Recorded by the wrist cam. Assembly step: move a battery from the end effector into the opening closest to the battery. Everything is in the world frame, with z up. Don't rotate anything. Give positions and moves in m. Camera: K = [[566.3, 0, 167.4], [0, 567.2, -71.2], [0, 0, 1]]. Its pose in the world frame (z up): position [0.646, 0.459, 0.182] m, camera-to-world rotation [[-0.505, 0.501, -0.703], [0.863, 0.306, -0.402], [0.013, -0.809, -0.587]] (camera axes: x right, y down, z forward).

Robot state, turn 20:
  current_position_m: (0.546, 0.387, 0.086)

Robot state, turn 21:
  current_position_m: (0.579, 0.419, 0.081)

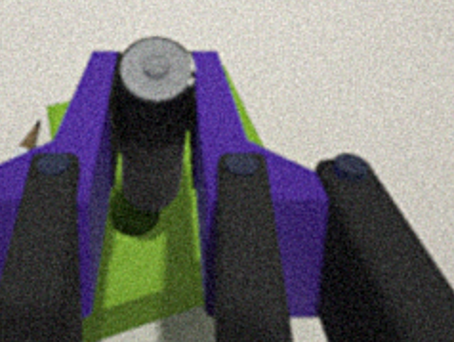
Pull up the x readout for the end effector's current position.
0.579
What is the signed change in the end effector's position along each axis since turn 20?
(0.033, 0.032, -0.005)
